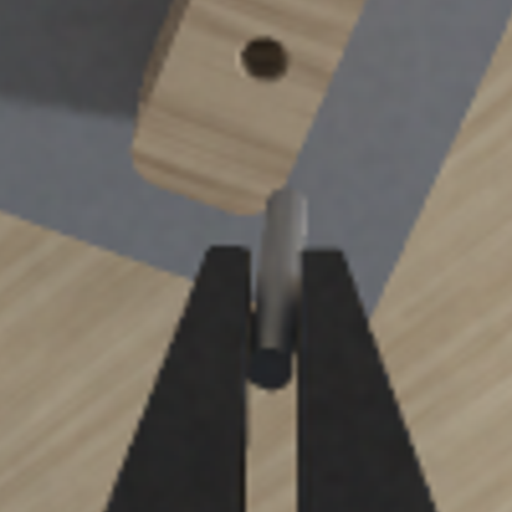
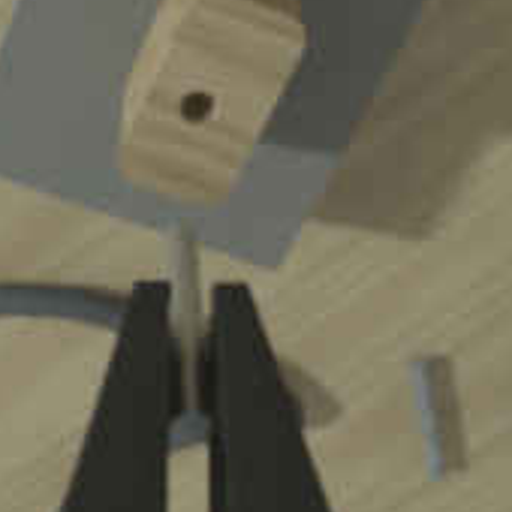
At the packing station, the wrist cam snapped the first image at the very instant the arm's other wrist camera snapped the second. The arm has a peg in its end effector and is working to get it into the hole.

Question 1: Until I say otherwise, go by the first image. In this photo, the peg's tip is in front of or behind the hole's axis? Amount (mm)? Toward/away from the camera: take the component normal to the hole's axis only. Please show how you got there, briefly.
The first image: tip at (286, 206), hole at (262, 60)
The second image: tip at (179, 238), hole at (198, 108)
Let g be the gap along the axis, d the offset away from the first image's camera, and s the offset to the right in the first image
s ≈ 3.0 mm
In the first image it looks 15.4 mm out along the axis: 0.37 g + 0.93 d - 0.01 s = 15.4
In the second image it looks 17.0 mm out along the axis: 0.49 g - 0.87 d - 0.06 s = 17.0
Solving: g = 37.8 mm, d = 1.5 mm
Final answer: Behind, 1.5 mm
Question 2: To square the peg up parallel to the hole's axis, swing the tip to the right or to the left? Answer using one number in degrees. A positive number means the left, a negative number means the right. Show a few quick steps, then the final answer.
Tip at (286, 206)
30 mm back along its center line: (272, 346)
If it were straight, that would be at (286, 346)
The difference has a component of 14.3 px to the left
At about 10.81 px/mm, that's 14.3 / 10.81 = 1.3 mm
Its back end leans asin(1.3 / 30) = 2° that way, so its tip points to the right
Final answer: 2
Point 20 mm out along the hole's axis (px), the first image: (260, 126)
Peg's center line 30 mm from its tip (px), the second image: (190, 399)
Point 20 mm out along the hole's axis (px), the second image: (200, 176)
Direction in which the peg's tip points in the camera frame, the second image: [-0.09, -0.41, 0.91]
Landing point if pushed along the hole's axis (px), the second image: (180, 99)
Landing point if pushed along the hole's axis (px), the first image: (287, 72)
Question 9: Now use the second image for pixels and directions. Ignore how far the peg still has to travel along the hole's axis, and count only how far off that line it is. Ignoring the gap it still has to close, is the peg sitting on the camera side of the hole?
Yes
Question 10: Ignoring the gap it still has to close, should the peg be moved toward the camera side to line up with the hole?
No
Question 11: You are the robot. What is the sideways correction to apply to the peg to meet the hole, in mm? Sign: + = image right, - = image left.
+3.0 mm
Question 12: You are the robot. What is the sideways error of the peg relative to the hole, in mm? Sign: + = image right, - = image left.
-3.0 mm
